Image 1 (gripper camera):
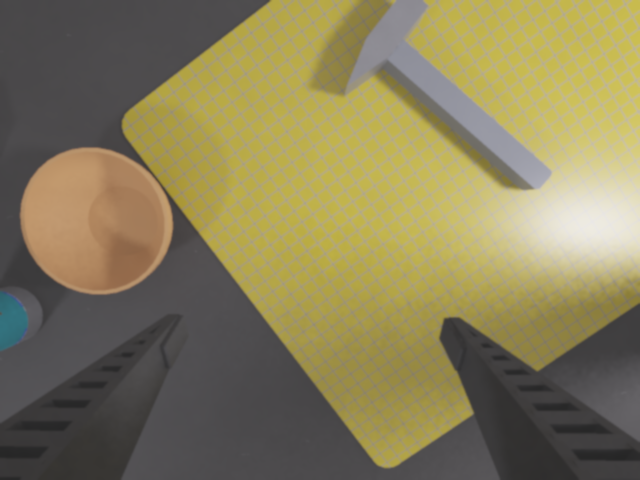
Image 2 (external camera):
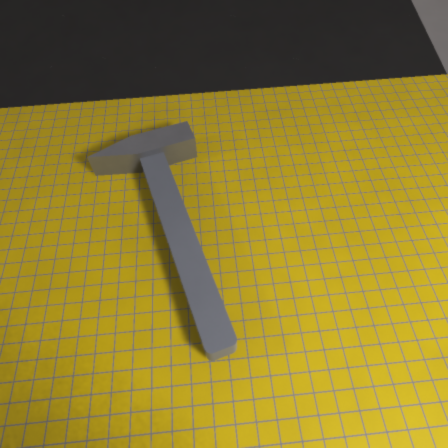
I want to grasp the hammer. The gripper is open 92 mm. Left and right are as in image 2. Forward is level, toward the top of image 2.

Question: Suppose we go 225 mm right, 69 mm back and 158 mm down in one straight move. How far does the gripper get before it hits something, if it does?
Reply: All the way
